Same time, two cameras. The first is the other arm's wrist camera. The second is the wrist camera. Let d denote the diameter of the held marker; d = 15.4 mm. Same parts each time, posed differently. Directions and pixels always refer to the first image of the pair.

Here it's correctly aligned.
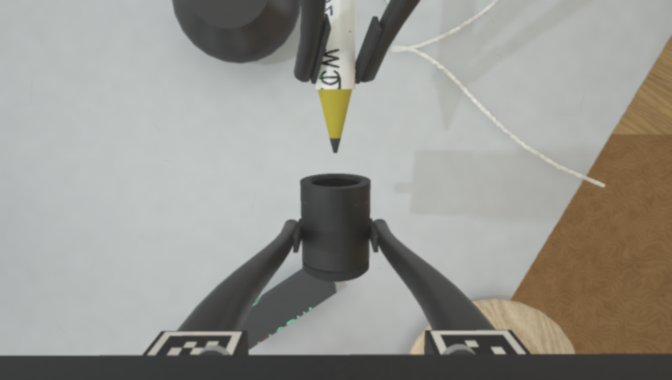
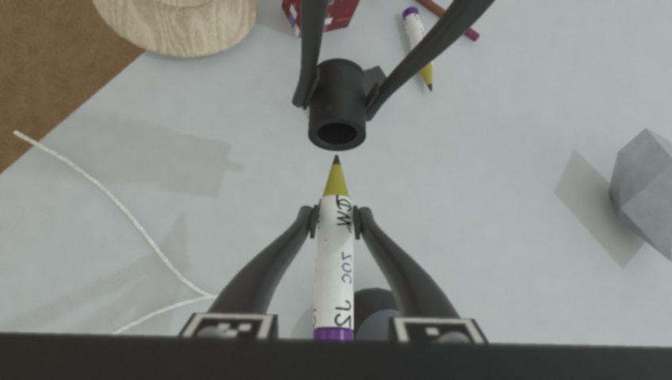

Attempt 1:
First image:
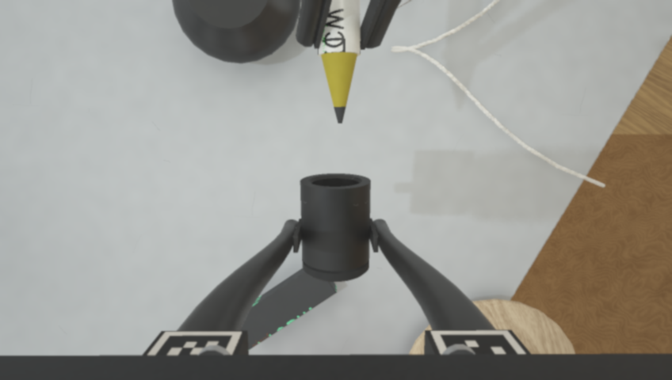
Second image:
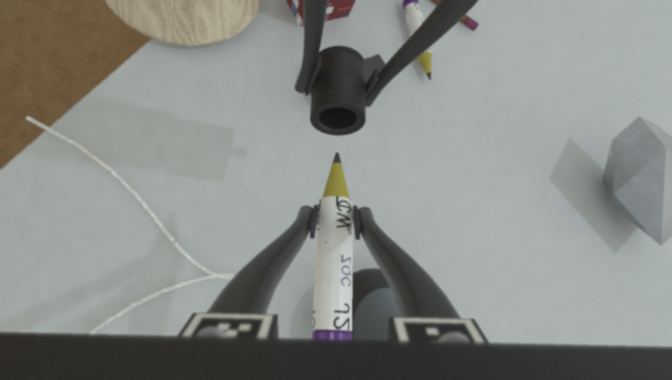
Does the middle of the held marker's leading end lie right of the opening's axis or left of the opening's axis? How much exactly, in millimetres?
right, 2 mm
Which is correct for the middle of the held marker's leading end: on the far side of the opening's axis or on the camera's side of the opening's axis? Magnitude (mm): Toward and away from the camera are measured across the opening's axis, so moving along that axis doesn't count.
camera's side, 6 mm
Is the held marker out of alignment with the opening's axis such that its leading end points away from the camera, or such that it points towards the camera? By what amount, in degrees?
towards, 3°
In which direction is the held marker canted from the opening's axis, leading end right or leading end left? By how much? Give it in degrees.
right, 1°
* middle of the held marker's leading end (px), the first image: (340, 123)
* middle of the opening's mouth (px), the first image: (335, 180)
